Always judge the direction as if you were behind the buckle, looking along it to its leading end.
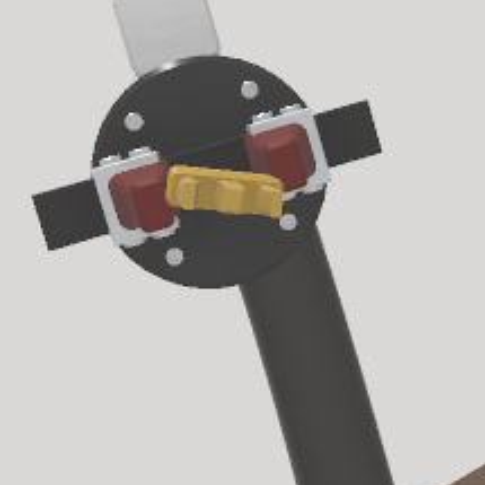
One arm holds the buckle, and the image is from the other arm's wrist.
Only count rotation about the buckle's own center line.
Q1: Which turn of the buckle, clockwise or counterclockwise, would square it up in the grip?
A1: Clockwise
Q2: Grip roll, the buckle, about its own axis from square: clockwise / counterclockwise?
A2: Counterclockwise
